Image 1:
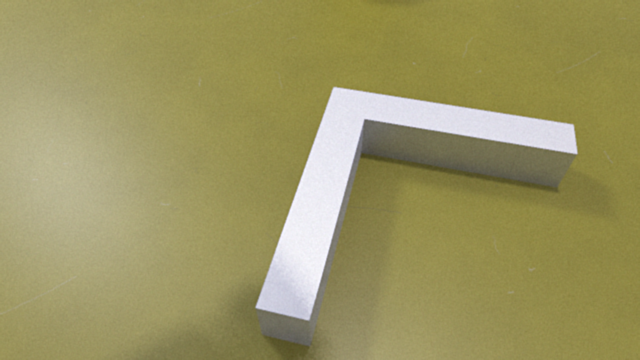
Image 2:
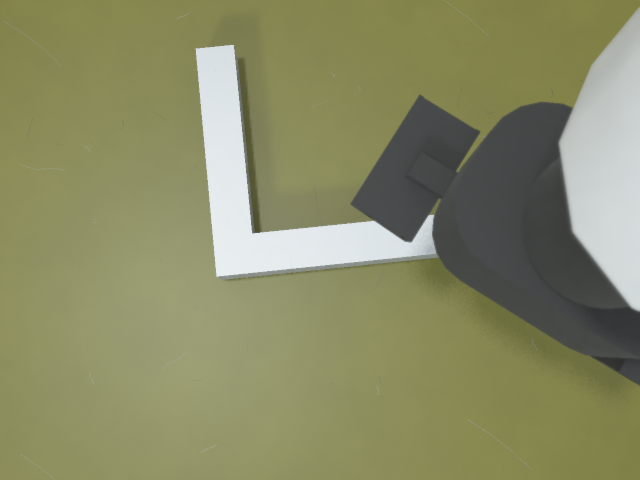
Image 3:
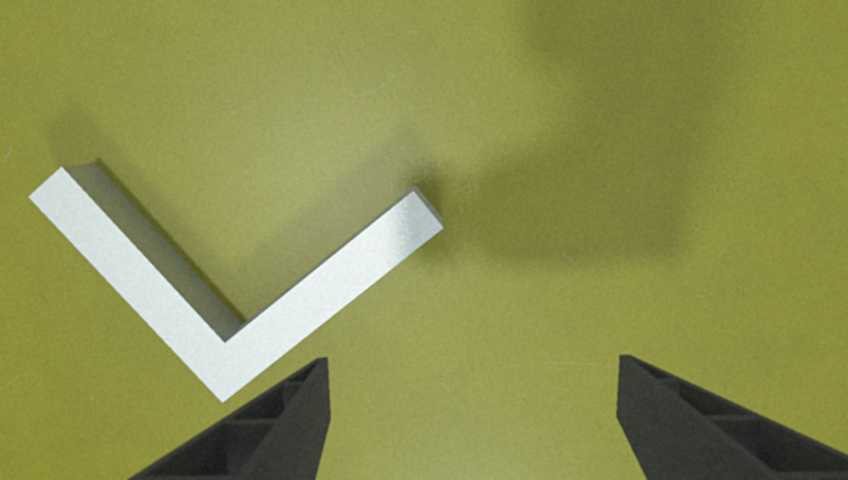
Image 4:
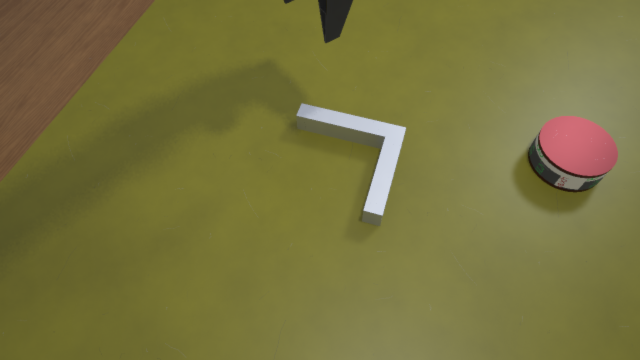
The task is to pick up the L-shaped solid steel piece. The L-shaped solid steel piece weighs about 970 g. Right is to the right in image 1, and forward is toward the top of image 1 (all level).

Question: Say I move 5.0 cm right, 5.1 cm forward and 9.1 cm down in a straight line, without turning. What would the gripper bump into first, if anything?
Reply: Nothing
